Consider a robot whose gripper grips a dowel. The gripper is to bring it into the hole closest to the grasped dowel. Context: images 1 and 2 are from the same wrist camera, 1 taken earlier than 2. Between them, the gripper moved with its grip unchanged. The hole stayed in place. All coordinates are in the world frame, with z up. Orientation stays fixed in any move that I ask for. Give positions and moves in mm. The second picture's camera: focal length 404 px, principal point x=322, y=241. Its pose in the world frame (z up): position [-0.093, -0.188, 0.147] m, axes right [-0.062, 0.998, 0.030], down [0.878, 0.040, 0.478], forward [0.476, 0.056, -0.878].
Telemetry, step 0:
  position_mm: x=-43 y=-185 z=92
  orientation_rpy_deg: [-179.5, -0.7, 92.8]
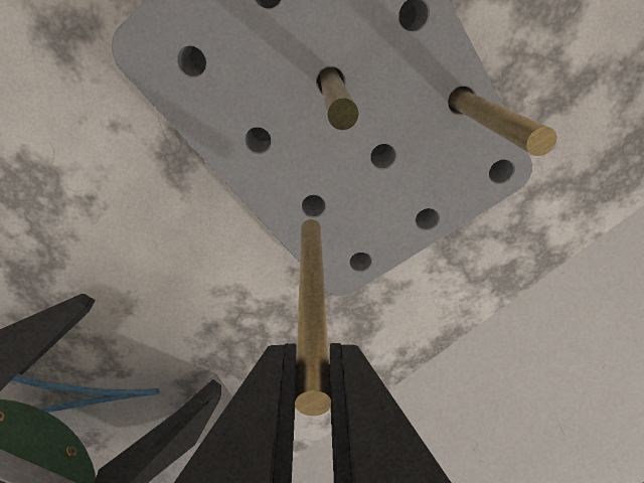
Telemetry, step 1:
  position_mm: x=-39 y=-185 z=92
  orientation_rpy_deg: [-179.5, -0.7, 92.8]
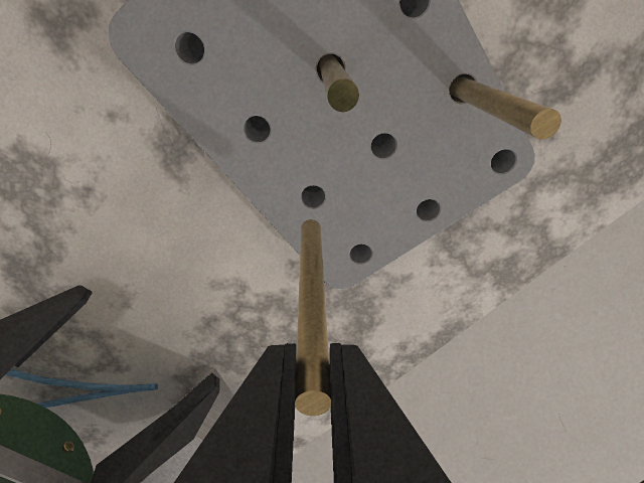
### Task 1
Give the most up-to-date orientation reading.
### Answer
[-179.5, -0.7, 92.8]

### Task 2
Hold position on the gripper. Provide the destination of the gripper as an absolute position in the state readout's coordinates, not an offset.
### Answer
x=-39 y=-185 z=92
